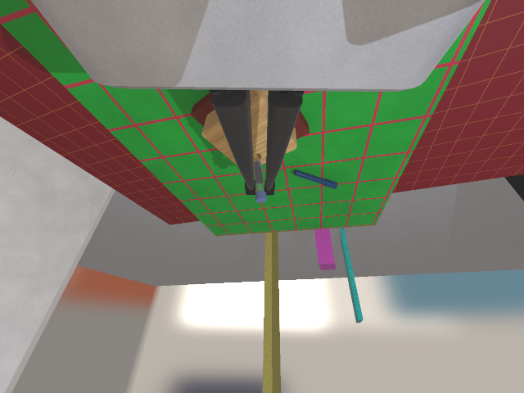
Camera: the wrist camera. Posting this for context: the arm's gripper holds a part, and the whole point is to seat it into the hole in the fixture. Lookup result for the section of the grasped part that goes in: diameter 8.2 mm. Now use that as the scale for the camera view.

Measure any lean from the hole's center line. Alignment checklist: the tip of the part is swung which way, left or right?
left

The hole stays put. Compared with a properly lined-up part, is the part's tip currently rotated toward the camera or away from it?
The tip is rotated 9° toward the camera.

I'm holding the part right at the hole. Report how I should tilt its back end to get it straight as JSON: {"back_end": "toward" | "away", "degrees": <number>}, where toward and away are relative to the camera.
{"back_end": "toward", "degrees": 9}

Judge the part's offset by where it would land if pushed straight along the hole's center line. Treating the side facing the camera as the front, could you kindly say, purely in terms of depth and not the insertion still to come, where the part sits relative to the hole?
Behind it

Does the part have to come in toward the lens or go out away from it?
in
